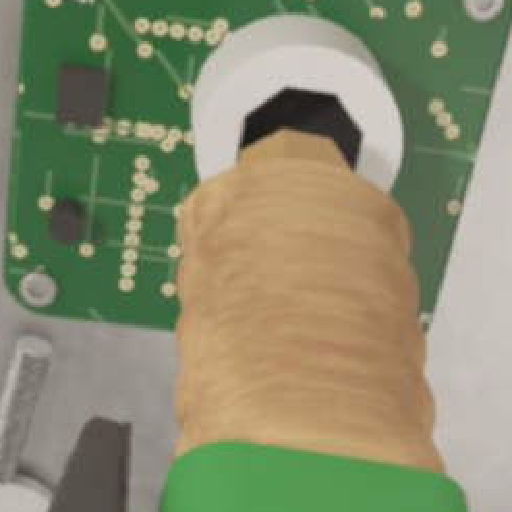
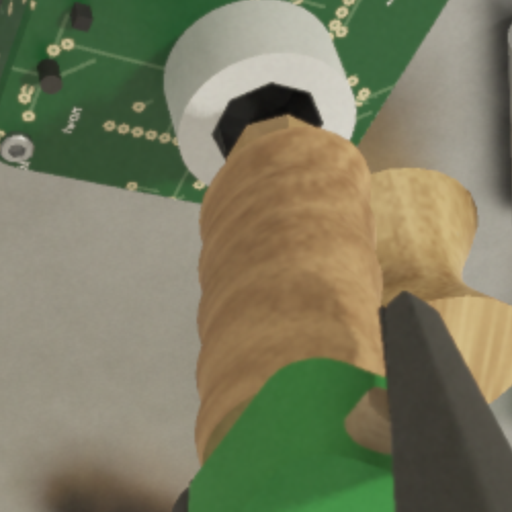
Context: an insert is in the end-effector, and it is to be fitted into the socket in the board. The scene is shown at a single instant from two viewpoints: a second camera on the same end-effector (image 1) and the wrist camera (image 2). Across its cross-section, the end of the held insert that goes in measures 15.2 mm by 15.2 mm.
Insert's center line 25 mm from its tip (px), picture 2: (287, 271)
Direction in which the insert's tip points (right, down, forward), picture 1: [-0.04, -0.75, 0.65]
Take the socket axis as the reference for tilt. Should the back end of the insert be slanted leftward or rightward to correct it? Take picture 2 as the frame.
It should be slanted rightward.
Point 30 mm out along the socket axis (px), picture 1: (325, 245)
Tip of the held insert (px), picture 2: (281, 159)
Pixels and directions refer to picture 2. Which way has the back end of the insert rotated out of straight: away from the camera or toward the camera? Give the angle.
Toward the camera, 9°
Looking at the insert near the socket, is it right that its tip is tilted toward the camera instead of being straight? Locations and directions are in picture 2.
No
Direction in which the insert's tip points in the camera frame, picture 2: [-0.04, -0.75, 0.65]
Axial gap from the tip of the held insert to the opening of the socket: 0.009 m
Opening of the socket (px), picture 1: (299, 149)
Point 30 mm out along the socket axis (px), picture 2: (314, 270)
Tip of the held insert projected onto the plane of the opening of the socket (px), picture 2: (268, 118)
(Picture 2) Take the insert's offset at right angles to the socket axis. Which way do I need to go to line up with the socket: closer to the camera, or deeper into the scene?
Deeper into the scene.
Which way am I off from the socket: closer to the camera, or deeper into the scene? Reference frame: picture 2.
Closer to the camera.
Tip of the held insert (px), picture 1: (291, 180)
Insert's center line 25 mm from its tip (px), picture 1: (299, 306)
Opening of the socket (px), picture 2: (268, 128)
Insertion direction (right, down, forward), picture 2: [-0.24, -0.80, 0.55]
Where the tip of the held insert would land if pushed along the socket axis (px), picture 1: (285, 153)
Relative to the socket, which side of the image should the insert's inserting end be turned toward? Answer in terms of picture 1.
Left
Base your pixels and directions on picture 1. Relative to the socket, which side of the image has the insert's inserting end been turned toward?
Right
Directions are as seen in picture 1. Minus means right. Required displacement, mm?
-2 mm
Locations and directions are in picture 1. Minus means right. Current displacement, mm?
2 mm
